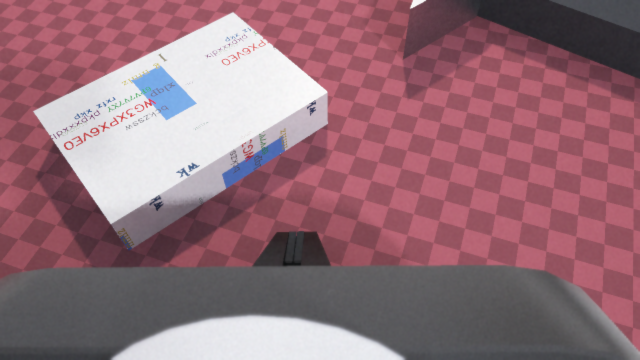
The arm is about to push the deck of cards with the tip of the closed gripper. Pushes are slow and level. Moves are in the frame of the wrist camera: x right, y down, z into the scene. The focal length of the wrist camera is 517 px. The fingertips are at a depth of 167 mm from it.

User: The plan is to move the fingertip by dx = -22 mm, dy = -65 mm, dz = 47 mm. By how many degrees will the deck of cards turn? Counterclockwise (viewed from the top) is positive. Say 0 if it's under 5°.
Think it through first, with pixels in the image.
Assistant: The push goes from (297, 238) to (249, 68).
In the image, it goes mostly up.
The center of mass is at (187, 117).
The push's line passes right of the center of mass.
Pushing up, right of the center of mass, turns it counterclockwise.
Answer: 41
